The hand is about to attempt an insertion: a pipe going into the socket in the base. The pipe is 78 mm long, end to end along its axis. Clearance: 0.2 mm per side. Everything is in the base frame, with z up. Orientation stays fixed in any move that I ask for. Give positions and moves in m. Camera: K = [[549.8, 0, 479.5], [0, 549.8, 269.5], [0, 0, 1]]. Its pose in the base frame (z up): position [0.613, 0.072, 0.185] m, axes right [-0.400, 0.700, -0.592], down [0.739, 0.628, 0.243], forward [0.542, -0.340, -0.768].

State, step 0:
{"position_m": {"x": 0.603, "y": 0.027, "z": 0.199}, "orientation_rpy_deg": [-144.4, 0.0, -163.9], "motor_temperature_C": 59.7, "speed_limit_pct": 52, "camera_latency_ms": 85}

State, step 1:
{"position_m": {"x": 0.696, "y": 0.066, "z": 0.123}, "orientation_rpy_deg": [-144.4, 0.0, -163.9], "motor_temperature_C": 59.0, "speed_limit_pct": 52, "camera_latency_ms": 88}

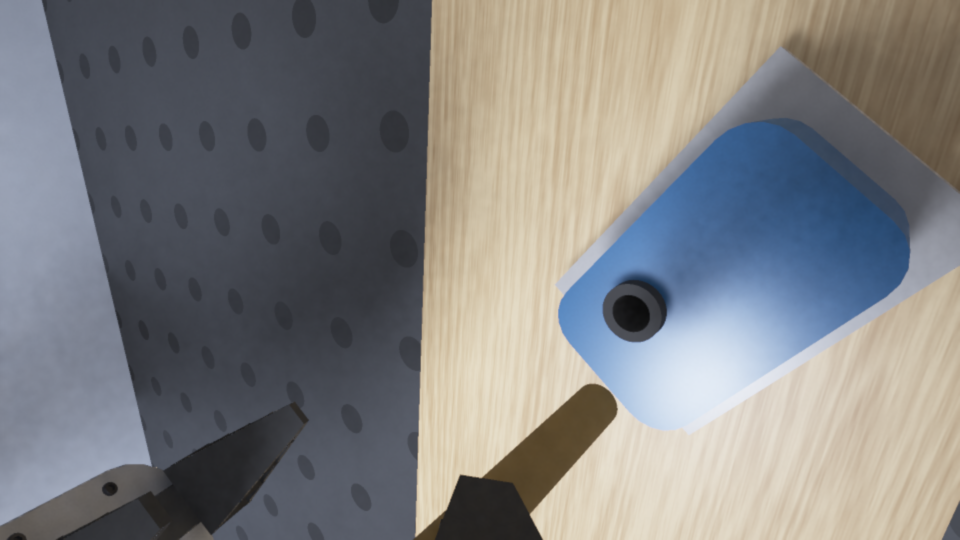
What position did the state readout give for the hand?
{"x": 0.696, "y": 0.066, "z": 0.123}

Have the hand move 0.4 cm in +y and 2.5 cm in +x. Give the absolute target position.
{"x": 0.721, "y": 0.070, "z": 0.123}

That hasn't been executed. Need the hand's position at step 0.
{"x": 0.603, "y": 0.027, "z": 0.199}
